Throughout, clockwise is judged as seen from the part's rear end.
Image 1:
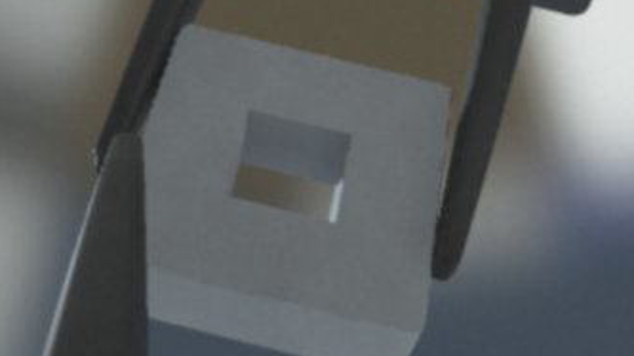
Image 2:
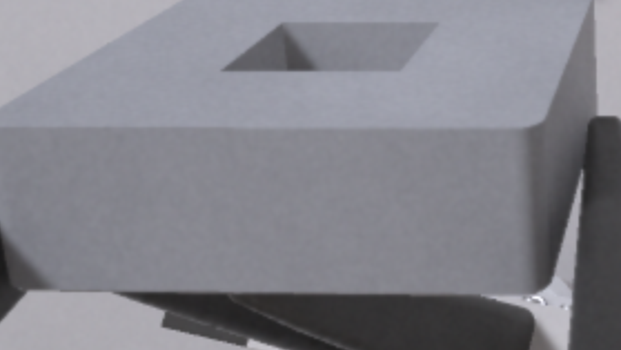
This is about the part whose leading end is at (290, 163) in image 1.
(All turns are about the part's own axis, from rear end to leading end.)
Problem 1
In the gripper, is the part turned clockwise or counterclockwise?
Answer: Clockwise
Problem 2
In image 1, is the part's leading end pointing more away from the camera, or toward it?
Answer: Toward
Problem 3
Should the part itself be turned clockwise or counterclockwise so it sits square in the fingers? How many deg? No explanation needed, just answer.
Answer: Counterclockwise, 4 degrees
